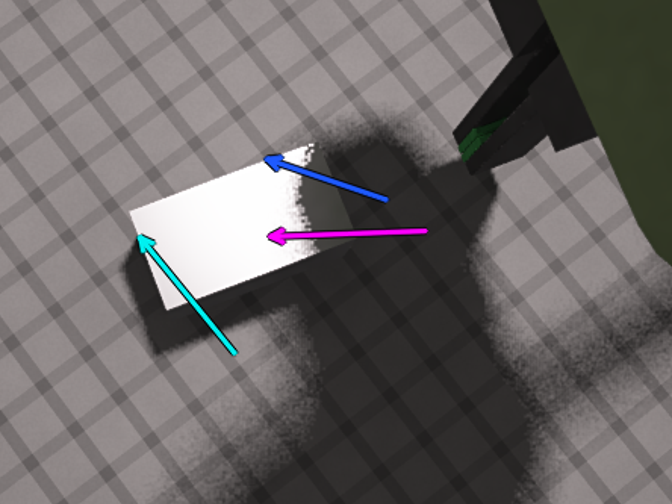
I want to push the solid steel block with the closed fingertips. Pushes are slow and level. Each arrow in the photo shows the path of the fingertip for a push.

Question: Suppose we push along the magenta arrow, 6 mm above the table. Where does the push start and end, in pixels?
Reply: From [425, 231] to [270, 236]

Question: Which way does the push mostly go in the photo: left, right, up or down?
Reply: left

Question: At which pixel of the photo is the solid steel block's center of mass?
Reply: [242, 235]

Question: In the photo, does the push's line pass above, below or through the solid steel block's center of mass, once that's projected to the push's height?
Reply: Through it

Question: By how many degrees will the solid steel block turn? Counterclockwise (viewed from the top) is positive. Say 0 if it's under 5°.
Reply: 0
